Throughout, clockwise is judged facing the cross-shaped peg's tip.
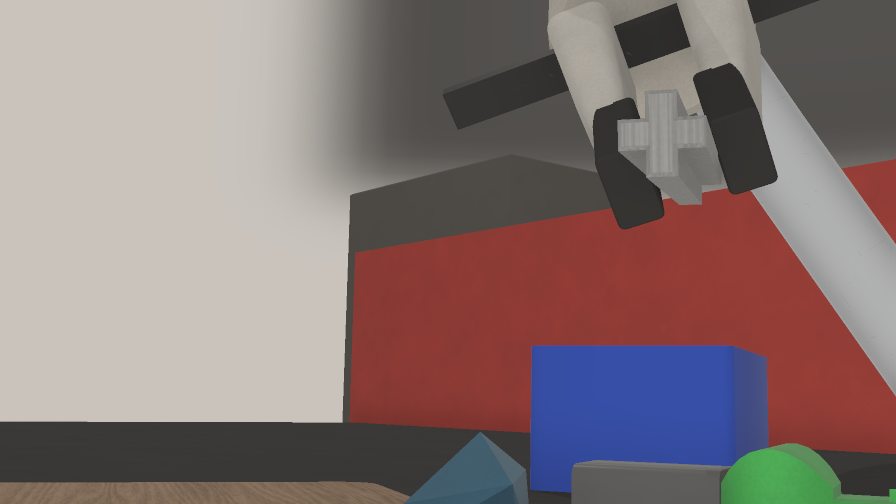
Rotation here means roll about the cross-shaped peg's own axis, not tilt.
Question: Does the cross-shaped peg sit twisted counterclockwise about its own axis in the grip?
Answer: no

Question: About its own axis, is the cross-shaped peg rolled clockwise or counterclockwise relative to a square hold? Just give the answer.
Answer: clockwise
